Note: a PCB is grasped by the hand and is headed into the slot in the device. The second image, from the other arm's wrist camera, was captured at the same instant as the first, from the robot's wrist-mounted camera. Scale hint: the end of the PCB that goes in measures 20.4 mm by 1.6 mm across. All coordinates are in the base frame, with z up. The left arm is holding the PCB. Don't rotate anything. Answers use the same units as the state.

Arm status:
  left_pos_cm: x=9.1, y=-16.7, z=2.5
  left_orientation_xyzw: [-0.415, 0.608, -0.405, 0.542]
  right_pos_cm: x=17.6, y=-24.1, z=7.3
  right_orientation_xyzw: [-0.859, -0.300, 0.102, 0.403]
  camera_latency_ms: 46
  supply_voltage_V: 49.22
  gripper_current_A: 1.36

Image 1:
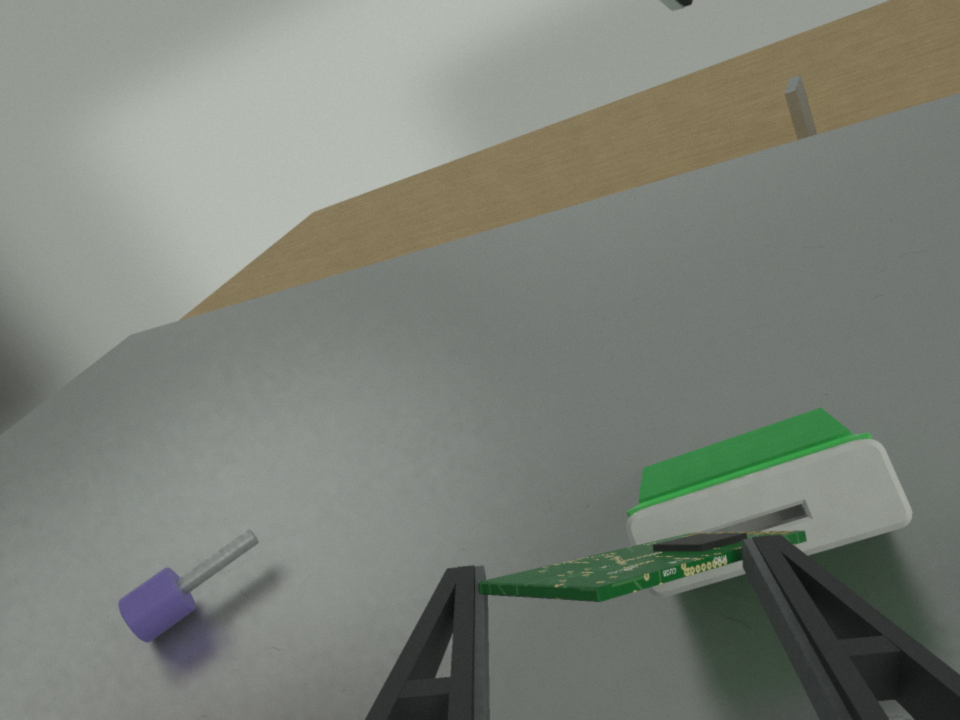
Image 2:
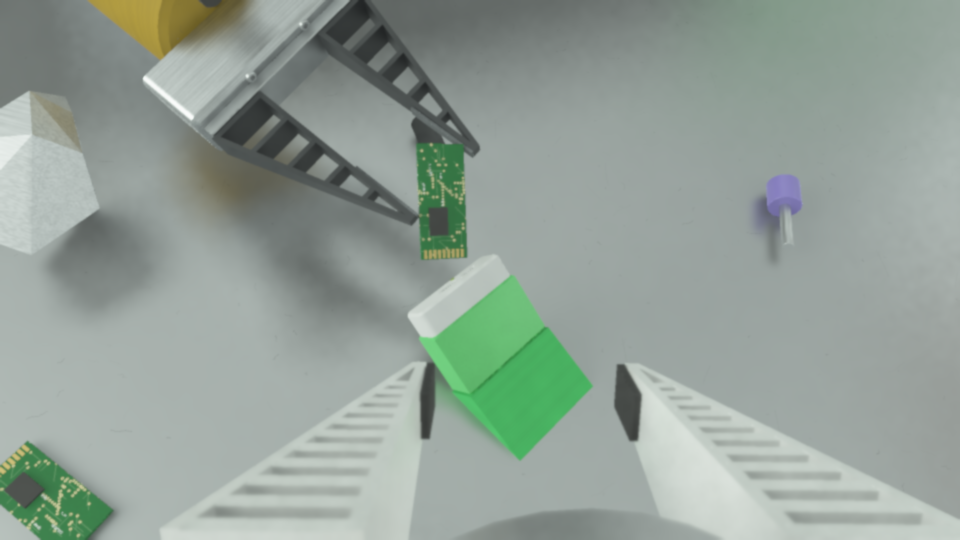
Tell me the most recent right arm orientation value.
[-0.859, -0.300, 0.102, 0.403]
